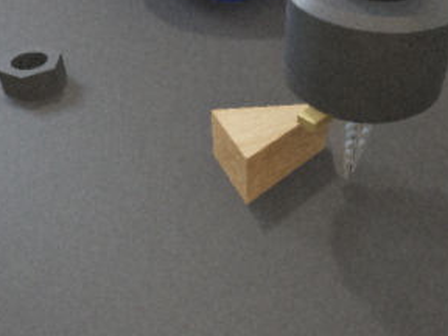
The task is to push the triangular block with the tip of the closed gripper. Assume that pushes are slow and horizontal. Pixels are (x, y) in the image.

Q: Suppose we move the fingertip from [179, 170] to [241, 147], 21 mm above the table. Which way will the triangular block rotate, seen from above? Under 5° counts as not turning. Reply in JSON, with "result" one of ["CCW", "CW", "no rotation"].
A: {"result": "no rotation"}
